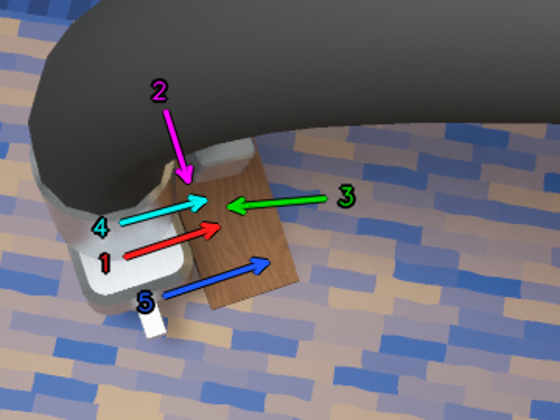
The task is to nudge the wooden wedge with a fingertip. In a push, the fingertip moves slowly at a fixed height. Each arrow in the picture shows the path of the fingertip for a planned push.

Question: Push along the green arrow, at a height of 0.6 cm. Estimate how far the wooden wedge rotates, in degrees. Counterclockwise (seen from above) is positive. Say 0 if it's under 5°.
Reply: 0

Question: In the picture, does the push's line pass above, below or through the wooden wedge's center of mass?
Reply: Through it

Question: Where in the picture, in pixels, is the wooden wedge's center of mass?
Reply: (224, 206)

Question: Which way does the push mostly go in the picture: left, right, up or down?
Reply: left
